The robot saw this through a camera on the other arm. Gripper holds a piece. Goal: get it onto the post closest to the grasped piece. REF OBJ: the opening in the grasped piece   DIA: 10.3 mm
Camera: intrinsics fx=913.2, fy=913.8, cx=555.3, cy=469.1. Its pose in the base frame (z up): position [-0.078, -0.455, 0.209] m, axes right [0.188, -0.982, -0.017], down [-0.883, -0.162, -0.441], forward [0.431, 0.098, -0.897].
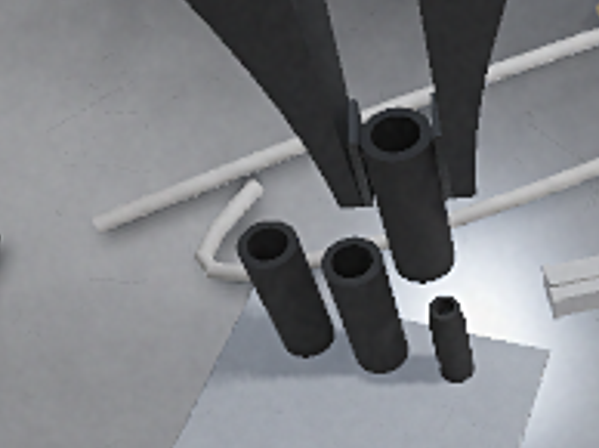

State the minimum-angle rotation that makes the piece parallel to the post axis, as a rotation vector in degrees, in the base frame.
[0, 0, 0]
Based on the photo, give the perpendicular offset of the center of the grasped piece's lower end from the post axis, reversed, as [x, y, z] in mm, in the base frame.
[-5.2, -4.7, 0.0]
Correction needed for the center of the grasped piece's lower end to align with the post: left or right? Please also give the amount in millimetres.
2.2 mm right
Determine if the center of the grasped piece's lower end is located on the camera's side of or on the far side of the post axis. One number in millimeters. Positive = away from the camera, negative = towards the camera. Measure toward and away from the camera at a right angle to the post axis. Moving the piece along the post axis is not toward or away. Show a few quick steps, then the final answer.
Lower end at [424, 259], post at [444, 307]
Gap along the axis ≈ 11.2 mm
Pushed straight on, it lands at [431, 287]
Its miss has a component of 21.4 px away from the camera
Scale that way ≈ 3.21 px/mm
Offset = 21.4 / 3.21 = 6.7 mm
So: 6.7
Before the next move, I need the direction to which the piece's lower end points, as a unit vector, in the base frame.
[0.00, -0.01, -1.00]
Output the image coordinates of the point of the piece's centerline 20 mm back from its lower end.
[411, 201]
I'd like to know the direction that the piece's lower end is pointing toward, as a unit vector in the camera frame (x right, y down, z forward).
[0.02, 0.44, 0.90]
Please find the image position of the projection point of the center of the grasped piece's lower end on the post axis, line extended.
[438, 279]
